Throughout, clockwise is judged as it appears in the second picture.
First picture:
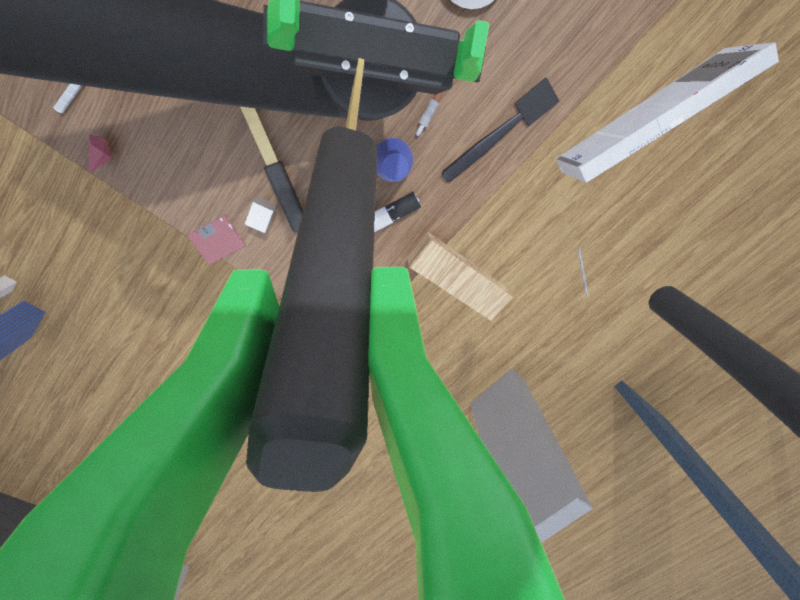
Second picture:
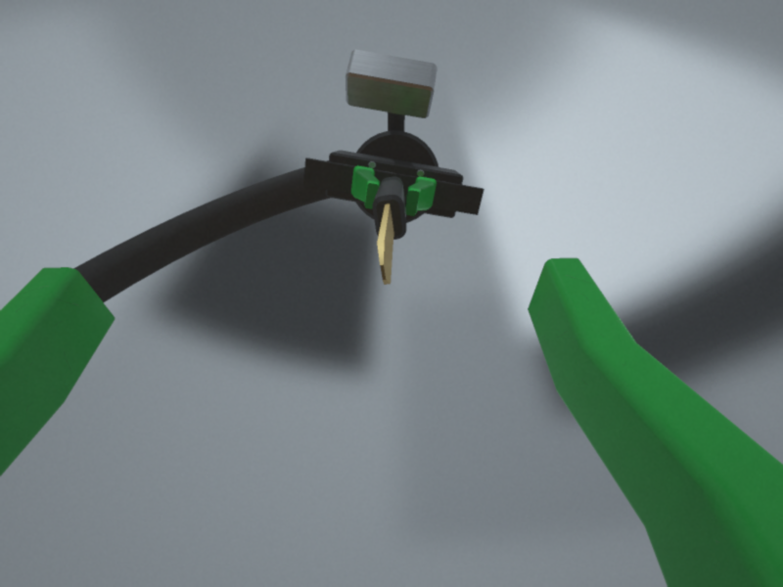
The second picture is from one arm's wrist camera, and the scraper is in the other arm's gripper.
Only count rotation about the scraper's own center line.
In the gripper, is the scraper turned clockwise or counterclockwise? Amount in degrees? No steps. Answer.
17.5 deg counterclockwise
